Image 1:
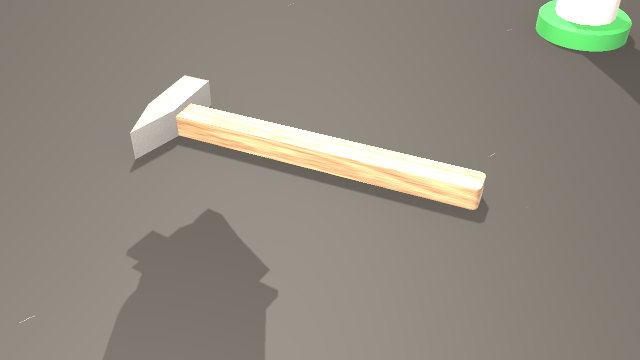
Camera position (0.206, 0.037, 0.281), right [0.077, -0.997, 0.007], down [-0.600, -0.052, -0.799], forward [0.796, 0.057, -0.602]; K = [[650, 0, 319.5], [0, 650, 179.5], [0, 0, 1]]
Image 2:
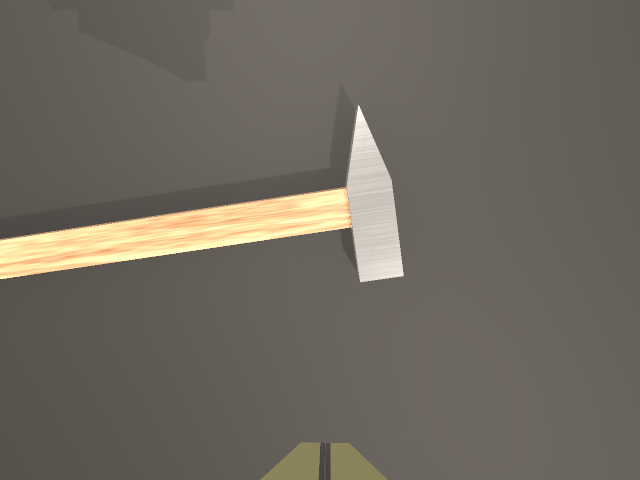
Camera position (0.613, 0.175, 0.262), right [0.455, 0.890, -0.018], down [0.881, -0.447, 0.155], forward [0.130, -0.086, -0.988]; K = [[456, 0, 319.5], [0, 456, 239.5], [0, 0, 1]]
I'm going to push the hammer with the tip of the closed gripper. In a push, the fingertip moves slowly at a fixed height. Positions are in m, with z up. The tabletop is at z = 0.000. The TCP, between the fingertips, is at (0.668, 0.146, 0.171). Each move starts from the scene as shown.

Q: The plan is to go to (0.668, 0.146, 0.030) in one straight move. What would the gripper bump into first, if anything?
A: Nothing

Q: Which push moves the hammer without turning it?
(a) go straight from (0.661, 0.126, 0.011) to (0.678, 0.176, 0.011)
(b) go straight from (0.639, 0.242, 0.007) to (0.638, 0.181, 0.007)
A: (b)

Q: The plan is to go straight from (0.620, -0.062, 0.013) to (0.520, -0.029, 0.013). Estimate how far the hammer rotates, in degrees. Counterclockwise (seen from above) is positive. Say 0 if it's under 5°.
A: -15

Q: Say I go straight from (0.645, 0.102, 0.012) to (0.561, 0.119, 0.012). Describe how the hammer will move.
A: It slides, and turns clockwise by about 40° (seen from above).

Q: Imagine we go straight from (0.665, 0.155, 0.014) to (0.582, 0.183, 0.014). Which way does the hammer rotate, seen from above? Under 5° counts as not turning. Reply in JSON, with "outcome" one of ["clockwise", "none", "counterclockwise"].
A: {"outcome": "clockwise"}

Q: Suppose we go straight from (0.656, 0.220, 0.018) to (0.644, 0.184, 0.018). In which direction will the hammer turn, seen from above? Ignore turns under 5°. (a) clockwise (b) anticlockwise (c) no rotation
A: c

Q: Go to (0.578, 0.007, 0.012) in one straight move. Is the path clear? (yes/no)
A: no

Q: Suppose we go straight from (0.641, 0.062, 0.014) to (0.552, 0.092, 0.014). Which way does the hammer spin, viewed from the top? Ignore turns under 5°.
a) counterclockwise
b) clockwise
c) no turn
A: b

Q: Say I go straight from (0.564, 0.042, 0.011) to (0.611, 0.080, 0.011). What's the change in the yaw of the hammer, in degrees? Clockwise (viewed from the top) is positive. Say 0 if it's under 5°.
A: -13

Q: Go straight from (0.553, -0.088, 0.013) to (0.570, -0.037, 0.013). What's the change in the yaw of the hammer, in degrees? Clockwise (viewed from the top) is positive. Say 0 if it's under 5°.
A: 0

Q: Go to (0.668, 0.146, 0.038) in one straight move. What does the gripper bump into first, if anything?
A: Nothing

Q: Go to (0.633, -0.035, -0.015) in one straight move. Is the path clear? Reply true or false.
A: false
